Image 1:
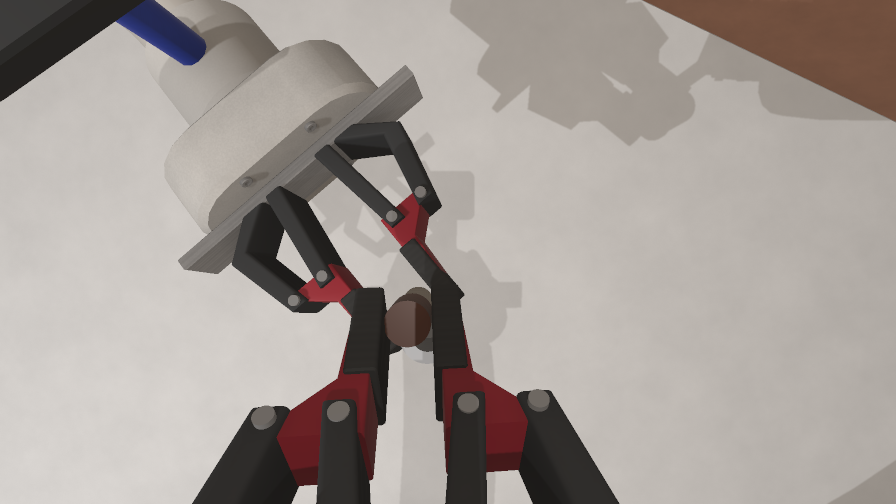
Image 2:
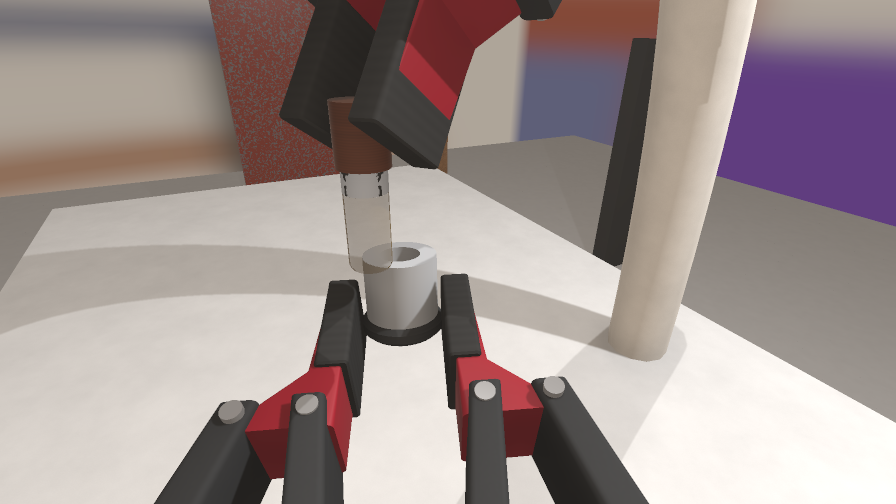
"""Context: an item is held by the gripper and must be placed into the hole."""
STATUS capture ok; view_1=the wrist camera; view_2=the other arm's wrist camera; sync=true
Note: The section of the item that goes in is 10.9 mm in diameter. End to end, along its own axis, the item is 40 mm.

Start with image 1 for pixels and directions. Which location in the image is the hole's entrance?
(427, 336)
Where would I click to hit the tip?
(418, 301)
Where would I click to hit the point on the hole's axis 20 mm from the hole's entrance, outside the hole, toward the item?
(427, 354)
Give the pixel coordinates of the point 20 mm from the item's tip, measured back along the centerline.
(413, 310)
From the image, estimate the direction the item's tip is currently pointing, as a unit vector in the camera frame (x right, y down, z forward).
[-0.01, -0.06, 1.00]
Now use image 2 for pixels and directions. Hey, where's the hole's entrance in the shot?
(399, 254)
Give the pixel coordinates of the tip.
(371, 264)
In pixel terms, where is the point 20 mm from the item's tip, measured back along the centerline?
(365, 189)
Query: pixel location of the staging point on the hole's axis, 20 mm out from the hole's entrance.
(395, 184)
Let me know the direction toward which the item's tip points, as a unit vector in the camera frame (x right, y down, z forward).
[-0.02, 0.90, 0.43]
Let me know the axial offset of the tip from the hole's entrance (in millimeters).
2
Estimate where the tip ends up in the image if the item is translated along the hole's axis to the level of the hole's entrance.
(372, 272)
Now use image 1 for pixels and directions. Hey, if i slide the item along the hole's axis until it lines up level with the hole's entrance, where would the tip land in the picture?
(418, 299)
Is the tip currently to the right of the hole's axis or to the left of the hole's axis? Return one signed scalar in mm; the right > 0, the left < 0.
-3
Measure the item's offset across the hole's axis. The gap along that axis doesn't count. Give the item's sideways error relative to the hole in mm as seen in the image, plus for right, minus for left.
-3 mm
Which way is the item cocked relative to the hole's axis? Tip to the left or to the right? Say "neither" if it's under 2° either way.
Right
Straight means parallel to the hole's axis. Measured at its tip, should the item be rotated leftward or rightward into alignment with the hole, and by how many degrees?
Leftward, 4°
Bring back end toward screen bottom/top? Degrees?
Toward screen bottom, 3°
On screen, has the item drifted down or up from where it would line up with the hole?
Up
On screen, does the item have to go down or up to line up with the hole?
Down
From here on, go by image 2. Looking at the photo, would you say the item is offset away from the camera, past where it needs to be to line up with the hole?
No
